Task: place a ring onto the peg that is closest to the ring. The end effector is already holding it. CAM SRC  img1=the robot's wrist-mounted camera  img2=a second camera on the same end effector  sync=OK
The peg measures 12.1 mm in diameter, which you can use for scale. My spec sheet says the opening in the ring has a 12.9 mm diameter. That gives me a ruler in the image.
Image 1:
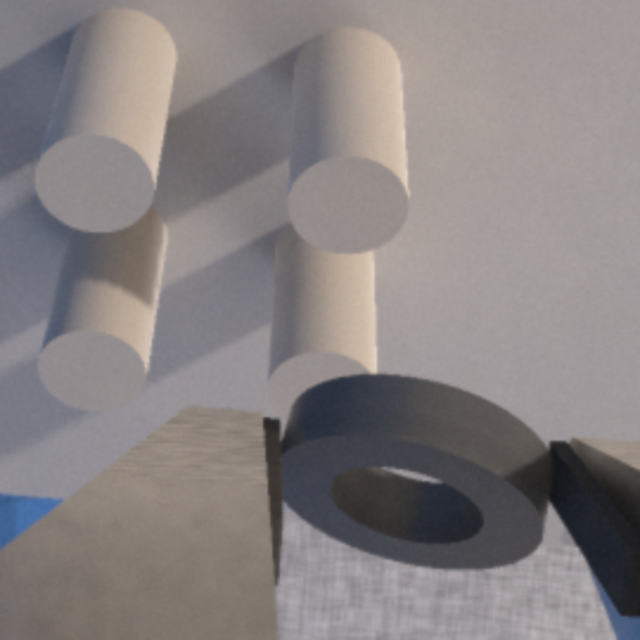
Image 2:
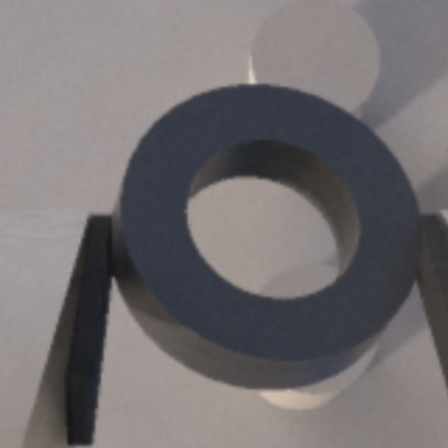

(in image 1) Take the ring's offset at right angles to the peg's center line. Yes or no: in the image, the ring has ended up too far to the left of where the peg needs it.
No
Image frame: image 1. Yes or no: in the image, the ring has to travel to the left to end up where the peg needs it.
Yes
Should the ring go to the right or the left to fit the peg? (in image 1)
It should go to the left.
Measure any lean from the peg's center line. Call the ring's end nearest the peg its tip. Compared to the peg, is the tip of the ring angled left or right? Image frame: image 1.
Right.
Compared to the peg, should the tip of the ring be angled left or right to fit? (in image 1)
Left.
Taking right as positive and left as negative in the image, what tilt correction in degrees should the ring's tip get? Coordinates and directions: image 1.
-14°
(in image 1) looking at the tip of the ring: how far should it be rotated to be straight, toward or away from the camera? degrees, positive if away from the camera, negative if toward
+17°
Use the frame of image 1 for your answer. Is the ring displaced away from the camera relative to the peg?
Yes
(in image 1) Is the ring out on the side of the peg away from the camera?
Yes
